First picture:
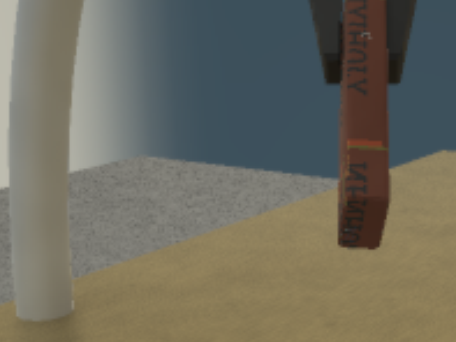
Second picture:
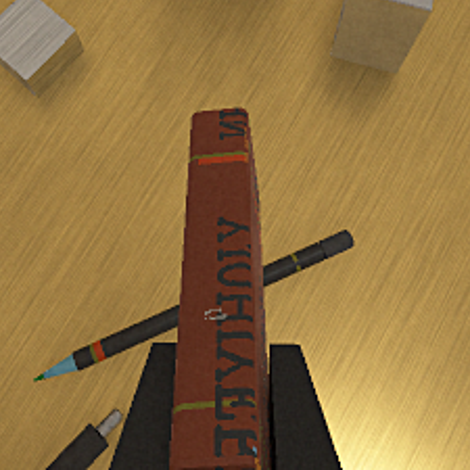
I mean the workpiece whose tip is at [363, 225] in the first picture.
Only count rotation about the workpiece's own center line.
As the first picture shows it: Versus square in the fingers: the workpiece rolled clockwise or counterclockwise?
Clockwise
